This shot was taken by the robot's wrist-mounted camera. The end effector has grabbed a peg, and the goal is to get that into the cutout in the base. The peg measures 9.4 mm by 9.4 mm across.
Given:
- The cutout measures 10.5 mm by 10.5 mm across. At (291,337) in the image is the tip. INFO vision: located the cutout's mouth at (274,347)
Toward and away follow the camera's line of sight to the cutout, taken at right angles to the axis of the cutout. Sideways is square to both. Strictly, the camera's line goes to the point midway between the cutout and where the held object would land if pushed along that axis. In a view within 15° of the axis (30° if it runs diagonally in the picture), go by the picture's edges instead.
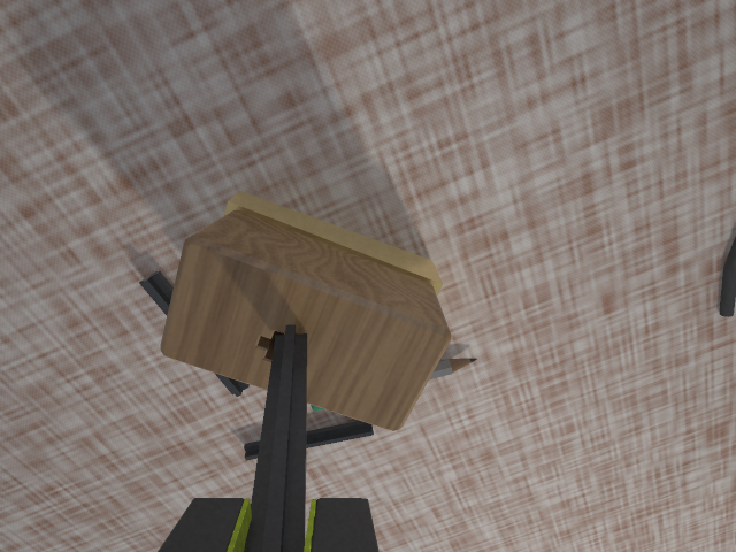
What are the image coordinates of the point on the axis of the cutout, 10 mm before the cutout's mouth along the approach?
(266,366)
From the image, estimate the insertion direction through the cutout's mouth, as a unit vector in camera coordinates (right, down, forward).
[0.01, -0.37, 0.93]
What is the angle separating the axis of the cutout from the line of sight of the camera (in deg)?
34.9°
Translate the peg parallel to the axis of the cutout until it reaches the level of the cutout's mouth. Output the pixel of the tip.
(292,336)
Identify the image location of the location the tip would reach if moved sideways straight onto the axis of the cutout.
(274,348)
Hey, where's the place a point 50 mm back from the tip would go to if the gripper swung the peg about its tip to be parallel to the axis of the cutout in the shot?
(235,480)
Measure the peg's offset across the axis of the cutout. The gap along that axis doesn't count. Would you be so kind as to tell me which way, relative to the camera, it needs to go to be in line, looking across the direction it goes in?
Away from the camera
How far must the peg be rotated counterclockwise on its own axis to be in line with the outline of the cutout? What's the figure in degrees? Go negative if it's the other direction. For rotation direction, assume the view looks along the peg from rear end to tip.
-20.8
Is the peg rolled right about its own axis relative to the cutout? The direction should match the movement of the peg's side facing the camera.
no
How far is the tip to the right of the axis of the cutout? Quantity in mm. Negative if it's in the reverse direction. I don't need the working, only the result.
3.6
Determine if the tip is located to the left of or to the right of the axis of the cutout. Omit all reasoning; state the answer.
right
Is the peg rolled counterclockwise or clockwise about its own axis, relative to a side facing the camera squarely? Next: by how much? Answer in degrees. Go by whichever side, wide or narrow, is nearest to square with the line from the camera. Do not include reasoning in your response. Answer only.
counterclockwise, 7.1°
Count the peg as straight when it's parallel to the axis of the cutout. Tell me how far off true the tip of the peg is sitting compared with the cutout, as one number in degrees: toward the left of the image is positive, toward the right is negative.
9.5°
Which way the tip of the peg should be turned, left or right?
It should be turned to the right.
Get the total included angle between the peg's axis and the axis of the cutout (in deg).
9.5°
